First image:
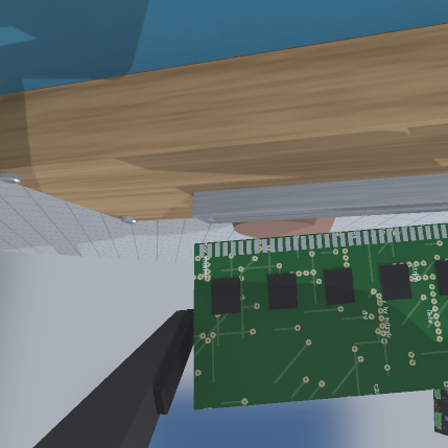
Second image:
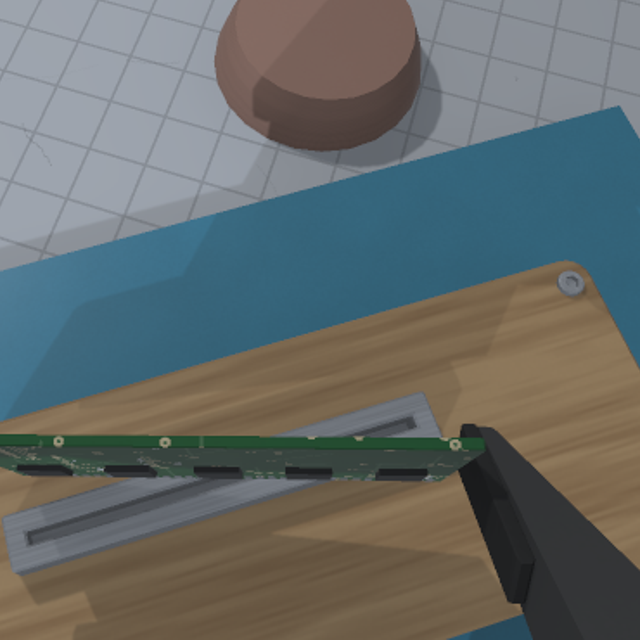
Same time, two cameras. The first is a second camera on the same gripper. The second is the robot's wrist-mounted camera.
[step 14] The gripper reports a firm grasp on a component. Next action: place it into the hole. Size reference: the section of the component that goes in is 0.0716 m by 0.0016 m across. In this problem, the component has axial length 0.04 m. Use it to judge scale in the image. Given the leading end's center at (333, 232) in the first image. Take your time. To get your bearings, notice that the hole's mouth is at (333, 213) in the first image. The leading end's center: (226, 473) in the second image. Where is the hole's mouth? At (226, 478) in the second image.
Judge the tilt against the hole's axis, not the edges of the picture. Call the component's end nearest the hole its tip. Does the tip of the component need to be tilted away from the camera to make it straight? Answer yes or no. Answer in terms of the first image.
no

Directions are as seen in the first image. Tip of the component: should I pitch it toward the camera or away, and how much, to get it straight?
Toward, 5°

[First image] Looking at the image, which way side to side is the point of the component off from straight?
Left

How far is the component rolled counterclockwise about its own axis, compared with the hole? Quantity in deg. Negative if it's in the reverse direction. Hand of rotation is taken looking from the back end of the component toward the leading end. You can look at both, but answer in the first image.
-18

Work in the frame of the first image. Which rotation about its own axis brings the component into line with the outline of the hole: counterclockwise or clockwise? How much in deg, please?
Counterclockwise, 18°
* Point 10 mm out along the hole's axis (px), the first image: (332, 250)
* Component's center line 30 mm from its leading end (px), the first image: (344, 352)
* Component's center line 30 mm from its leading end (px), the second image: (211, 451)
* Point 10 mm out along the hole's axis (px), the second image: (228, 467)
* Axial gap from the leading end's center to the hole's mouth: 5 mm
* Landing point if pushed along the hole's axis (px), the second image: (225, 479)
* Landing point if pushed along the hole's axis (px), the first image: (333, 212)
